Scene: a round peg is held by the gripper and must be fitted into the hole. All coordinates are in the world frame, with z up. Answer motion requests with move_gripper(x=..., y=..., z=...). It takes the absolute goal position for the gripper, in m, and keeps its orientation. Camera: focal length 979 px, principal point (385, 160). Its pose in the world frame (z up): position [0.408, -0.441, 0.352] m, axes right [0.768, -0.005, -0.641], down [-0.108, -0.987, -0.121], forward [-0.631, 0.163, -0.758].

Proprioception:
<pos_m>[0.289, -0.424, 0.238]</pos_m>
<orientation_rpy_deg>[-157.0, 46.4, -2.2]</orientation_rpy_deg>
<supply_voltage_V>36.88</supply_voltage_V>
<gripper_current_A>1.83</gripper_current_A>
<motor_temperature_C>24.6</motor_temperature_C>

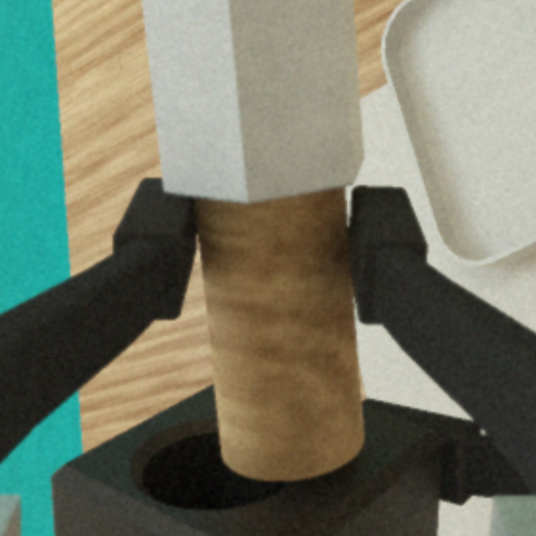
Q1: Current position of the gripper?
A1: [0.289, -0.424, 0.238]

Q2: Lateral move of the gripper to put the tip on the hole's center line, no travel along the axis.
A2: move_gripper(x=0.281, y=-0.425, z=0.248)
